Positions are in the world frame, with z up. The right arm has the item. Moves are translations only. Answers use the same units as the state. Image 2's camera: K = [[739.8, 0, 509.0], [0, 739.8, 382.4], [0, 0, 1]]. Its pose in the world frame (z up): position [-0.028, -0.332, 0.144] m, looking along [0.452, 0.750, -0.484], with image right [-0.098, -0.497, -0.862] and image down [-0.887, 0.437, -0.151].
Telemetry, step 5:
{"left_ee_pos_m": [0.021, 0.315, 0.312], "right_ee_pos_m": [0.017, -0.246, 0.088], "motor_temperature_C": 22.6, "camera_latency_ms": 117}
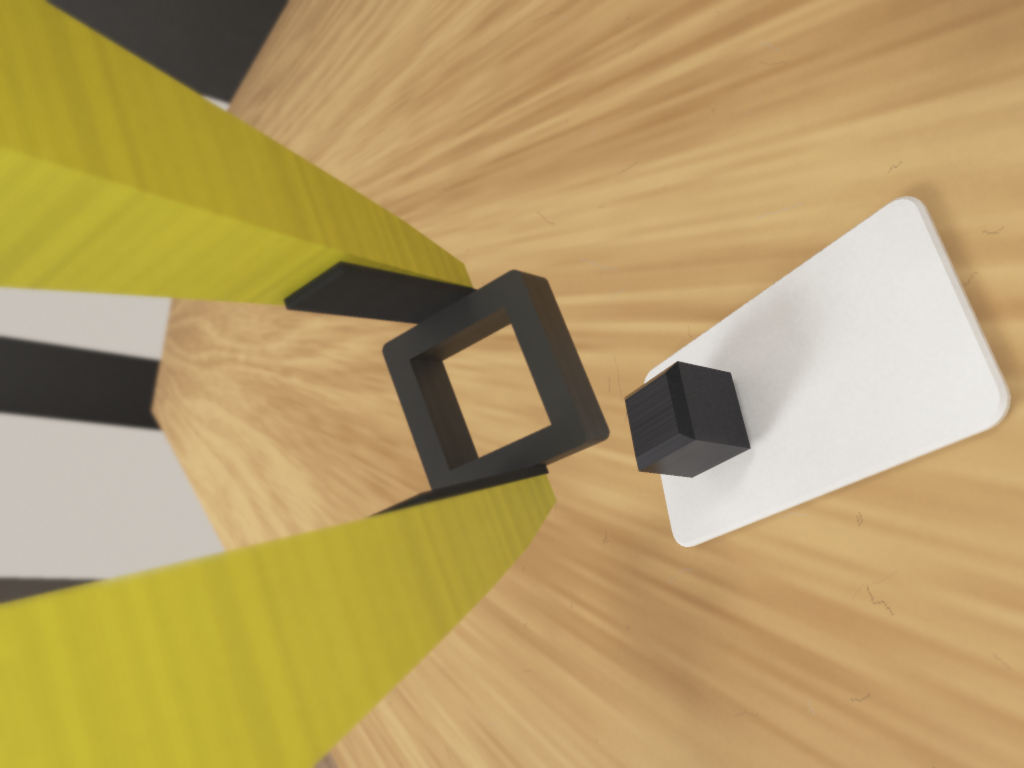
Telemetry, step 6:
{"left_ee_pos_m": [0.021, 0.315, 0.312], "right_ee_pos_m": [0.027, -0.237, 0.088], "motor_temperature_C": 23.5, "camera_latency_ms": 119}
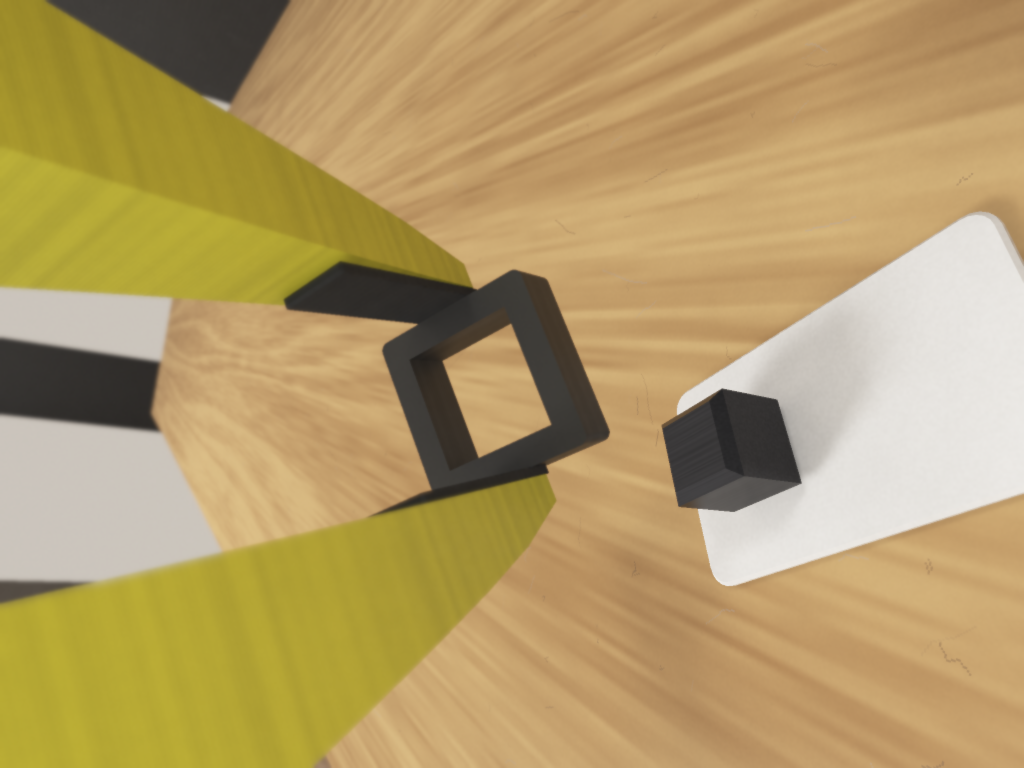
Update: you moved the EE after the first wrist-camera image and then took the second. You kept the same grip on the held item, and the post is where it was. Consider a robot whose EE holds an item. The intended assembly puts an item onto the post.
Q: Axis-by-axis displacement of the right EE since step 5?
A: [0.010, 0.009, 0.000]
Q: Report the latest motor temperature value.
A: 23.5 C
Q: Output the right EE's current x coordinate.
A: 0.027 m
